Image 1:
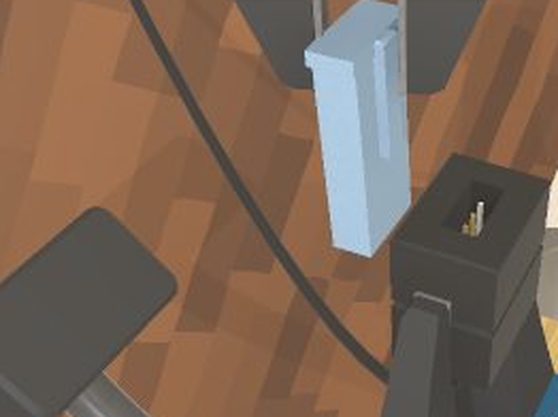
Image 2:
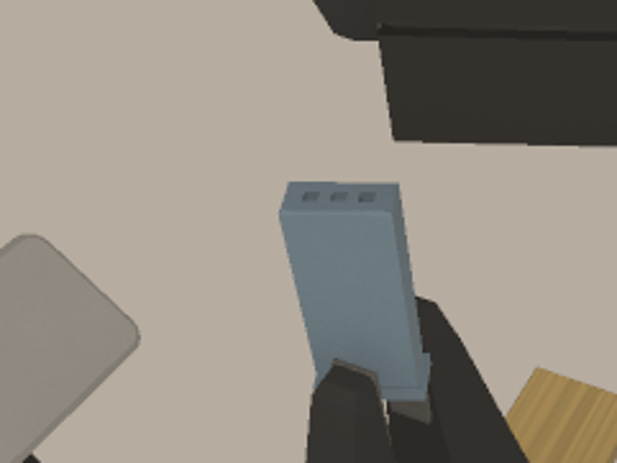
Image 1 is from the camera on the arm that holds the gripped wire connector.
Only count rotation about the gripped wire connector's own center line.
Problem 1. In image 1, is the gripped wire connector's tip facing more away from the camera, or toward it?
away
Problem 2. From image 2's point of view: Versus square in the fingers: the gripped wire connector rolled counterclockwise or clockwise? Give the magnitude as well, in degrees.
counterclockwise, 23°
